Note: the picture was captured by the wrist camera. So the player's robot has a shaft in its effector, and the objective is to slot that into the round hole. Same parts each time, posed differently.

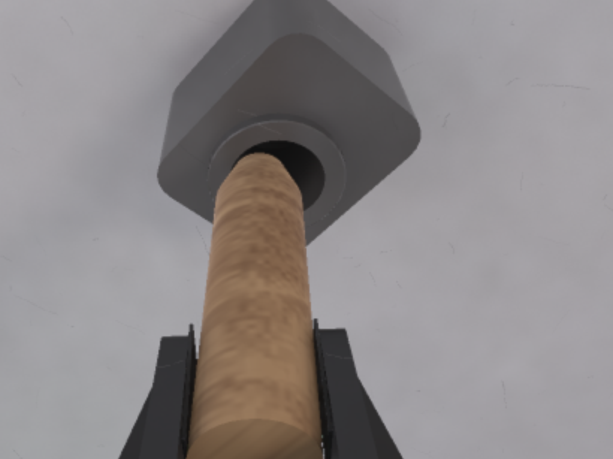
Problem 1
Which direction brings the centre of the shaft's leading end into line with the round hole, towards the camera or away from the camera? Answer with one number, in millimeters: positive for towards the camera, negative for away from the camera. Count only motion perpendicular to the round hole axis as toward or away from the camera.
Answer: -3.2

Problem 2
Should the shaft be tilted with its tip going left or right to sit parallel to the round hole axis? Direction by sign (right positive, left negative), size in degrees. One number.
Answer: -1
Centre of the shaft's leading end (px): (259, 175)
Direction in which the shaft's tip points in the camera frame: [-0.01, -0.49, 0.87]

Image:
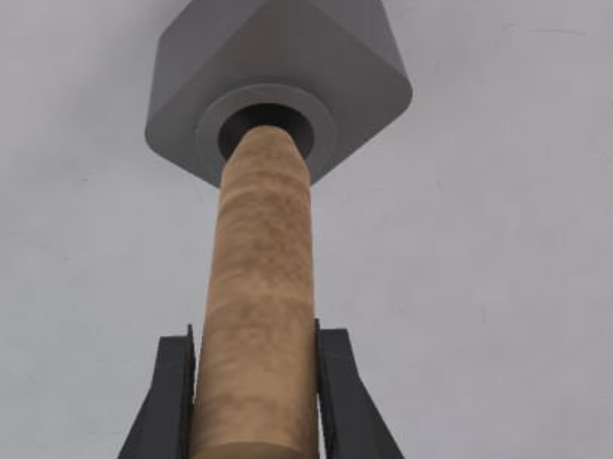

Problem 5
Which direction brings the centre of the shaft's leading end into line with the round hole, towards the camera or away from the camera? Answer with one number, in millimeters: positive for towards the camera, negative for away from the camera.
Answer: -2.8

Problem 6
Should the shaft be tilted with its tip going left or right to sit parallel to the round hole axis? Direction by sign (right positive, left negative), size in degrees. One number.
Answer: -4
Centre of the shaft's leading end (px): (267, 146)
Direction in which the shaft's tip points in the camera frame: [0.02, -0.62, 0.79]

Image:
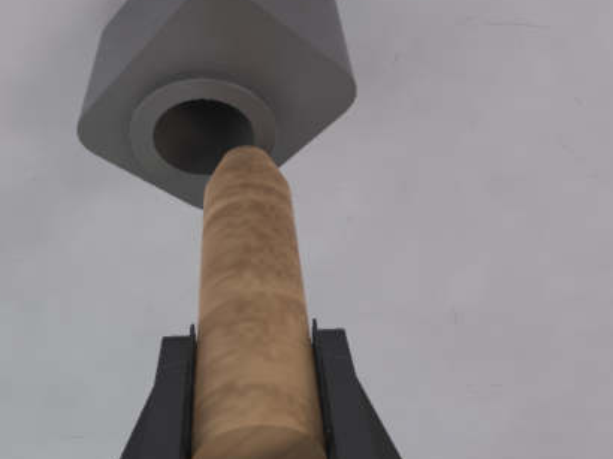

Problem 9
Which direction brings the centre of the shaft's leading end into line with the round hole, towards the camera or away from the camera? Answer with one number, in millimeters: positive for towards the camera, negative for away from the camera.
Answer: +9.1

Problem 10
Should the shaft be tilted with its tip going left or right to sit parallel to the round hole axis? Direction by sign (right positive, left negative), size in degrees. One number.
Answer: 0
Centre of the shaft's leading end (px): (246, 167)
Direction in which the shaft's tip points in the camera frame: [-0.06, -0.52, 0.85]

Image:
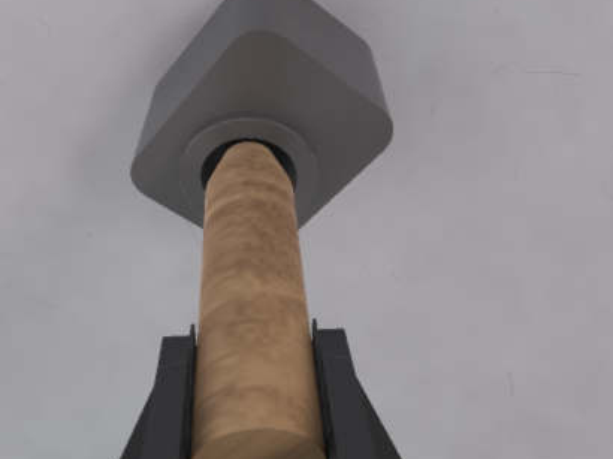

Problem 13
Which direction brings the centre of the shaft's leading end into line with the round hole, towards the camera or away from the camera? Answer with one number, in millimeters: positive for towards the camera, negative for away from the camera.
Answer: -5.5

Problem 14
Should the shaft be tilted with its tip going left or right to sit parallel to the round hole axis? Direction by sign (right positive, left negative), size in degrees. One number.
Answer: +3
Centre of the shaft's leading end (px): (248, 163)
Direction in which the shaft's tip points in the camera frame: [-0.05, -0.54, 0.84]

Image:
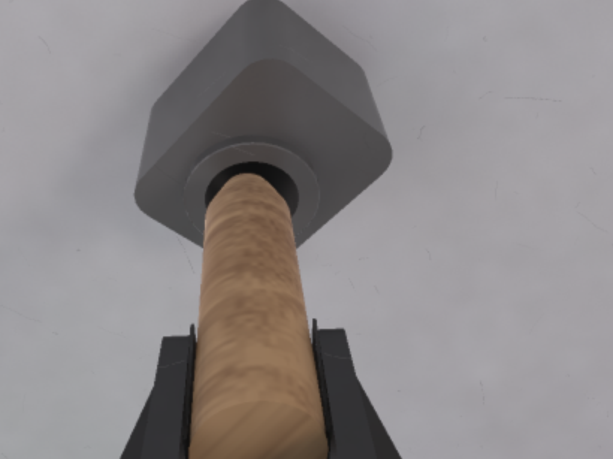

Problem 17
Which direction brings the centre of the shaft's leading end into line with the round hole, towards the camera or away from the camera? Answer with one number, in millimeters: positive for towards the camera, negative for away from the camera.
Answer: -3.4

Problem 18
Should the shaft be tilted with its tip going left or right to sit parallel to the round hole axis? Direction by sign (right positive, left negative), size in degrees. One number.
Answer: +1
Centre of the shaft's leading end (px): (246, 196)
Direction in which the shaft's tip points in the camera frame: [-0.06, -0.39, 0.92]

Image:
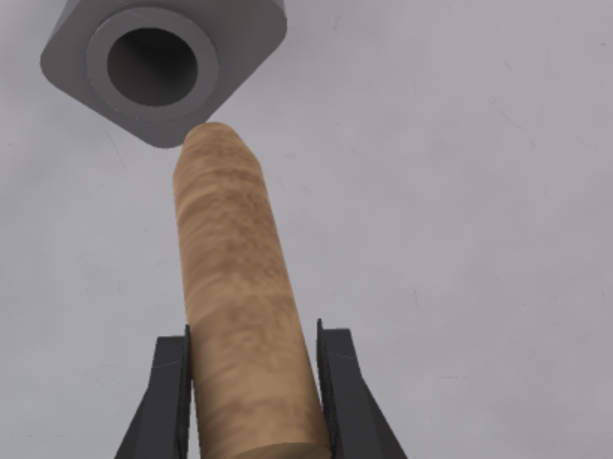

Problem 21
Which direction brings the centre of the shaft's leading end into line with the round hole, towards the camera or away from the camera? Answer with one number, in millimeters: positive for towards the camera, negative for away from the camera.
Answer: +2.0

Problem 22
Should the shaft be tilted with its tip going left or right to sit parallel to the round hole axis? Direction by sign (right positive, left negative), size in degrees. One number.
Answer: +8
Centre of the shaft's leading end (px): (211, 142)
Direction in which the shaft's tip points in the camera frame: [-0.19, -0.63, 0.75]

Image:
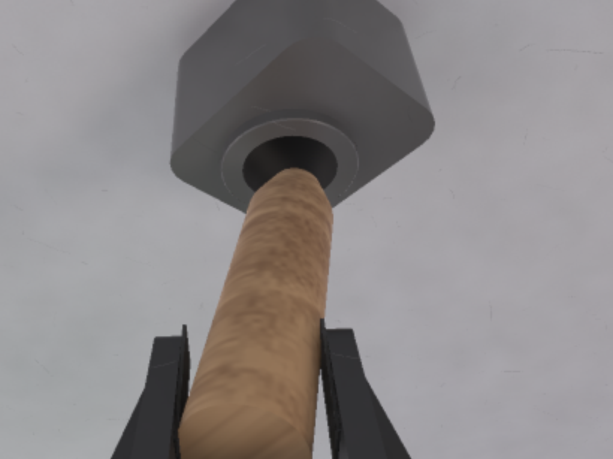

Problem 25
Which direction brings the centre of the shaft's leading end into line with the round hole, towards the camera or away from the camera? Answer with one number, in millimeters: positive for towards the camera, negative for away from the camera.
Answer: +2.2

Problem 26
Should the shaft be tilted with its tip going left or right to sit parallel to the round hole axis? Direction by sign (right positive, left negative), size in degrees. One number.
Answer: -9
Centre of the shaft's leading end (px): (295, 191)
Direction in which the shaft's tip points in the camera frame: [0.13, -0.42, 0.90]

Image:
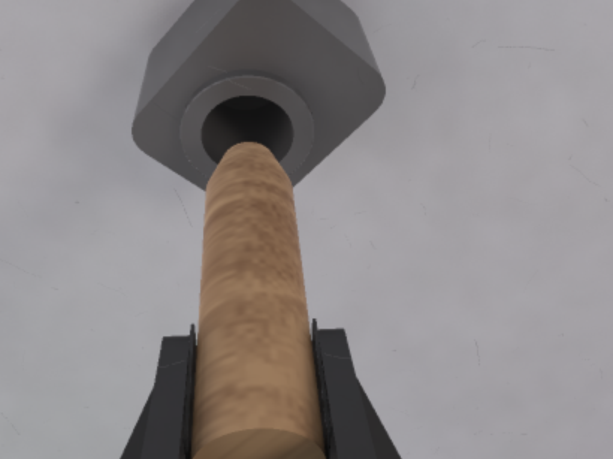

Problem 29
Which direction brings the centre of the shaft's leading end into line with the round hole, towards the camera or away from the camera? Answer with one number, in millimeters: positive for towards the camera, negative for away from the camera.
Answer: 0.0

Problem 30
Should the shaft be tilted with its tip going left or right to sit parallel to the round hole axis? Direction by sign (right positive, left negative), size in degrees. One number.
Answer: 0
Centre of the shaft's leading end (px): (248, 163)
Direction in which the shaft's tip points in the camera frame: [-0.05, -0.54, 0.84]
